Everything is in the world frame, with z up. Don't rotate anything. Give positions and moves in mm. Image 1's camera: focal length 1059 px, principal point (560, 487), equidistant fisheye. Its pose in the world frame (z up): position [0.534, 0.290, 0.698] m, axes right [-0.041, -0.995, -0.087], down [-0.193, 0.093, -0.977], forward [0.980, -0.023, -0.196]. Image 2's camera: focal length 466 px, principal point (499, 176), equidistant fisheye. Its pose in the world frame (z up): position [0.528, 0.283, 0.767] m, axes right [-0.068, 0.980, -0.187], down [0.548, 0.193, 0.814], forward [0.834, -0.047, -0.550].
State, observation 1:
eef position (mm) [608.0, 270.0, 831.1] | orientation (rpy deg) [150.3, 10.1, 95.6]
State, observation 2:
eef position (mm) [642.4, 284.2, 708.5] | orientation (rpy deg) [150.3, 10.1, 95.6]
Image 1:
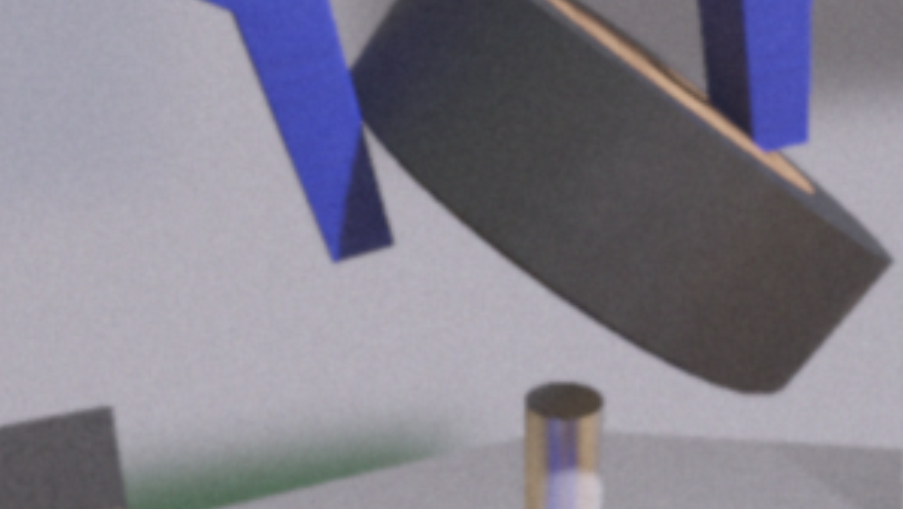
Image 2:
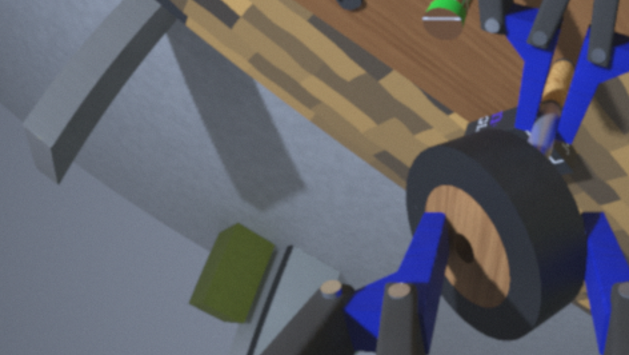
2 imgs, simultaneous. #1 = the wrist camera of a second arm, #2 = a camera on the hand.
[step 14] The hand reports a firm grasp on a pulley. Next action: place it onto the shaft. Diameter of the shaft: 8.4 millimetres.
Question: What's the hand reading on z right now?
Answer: 708.5
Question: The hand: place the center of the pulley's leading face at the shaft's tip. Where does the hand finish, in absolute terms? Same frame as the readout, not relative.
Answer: [638.5, 287.0, 689.8]
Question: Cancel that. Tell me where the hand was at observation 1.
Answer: [608.0, 270.0, 831.1]
